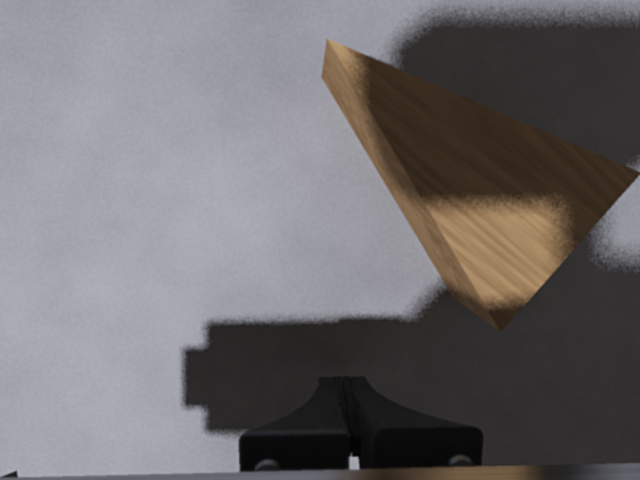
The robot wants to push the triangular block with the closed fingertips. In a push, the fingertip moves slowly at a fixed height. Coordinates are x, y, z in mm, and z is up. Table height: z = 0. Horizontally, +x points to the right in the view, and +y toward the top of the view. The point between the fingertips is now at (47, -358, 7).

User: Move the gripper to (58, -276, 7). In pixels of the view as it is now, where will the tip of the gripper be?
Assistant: (383, 94)

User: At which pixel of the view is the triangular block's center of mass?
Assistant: (465, 185)

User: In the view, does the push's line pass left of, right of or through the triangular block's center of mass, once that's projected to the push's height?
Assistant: Left of it

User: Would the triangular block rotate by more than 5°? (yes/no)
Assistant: yes

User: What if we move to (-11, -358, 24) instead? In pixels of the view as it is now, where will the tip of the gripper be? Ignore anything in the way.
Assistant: (116, 412)

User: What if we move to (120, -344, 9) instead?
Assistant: (594, 336)

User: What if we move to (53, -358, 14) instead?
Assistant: (365, 393)
